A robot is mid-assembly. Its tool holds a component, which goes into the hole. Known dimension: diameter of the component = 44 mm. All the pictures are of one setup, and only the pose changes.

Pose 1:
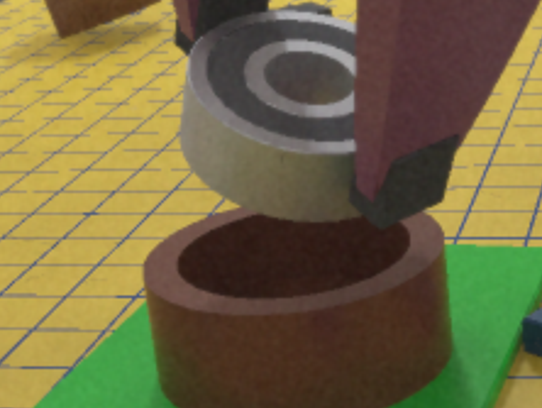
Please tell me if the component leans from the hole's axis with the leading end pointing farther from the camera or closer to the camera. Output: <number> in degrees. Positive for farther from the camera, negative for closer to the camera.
21
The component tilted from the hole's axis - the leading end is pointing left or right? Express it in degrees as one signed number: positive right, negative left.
-13
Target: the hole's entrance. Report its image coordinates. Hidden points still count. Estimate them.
(294, 248)
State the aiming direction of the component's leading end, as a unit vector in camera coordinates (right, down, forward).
[-0.19, 0.80, 0.57]

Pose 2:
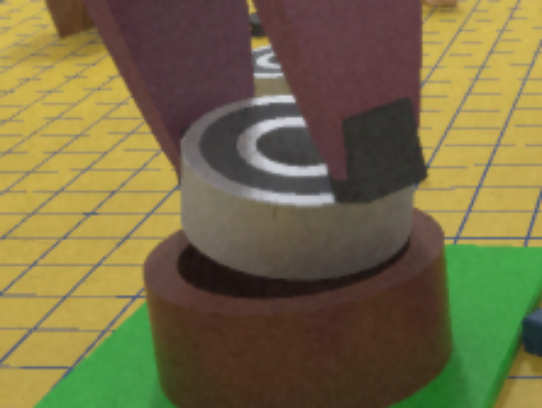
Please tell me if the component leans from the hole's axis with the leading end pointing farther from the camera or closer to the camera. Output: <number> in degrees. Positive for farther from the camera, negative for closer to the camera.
10
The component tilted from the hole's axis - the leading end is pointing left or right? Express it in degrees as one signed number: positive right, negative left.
-8
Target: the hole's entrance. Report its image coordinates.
(294, 248)
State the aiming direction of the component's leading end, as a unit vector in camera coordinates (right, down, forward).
[-0.08, 0.90, 0.43]
